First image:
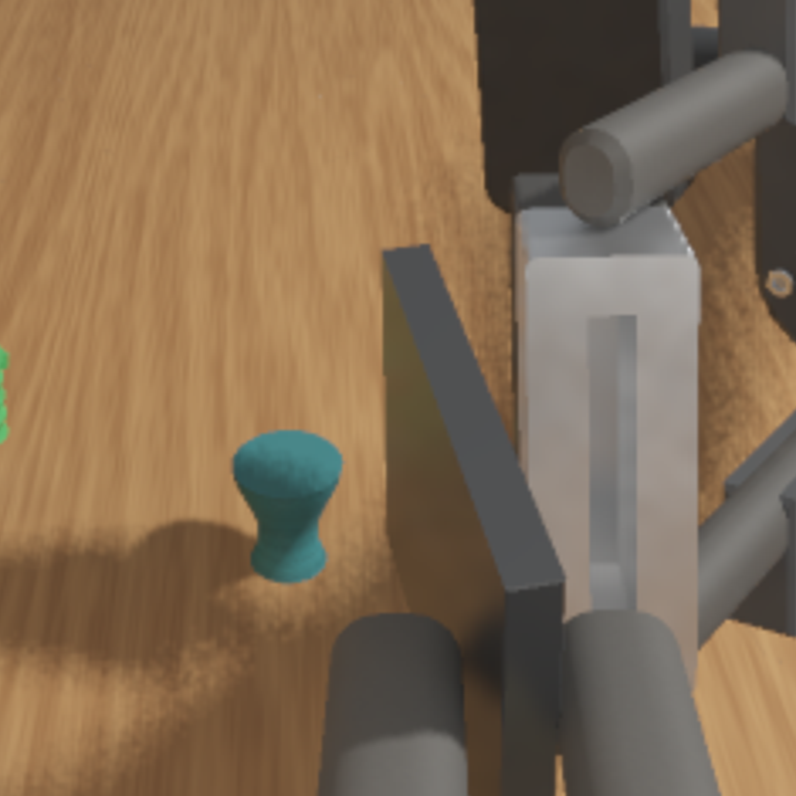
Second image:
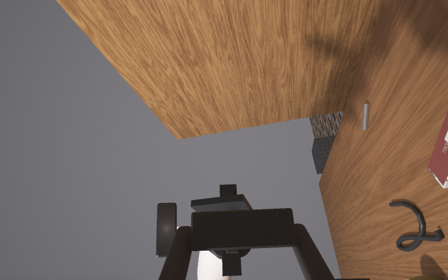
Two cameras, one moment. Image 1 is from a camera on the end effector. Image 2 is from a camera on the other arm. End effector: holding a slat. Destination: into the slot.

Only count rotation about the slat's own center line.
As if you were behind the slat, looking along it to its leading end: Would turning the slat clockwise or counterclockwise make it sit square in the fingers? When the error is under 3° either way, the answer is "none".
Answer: none
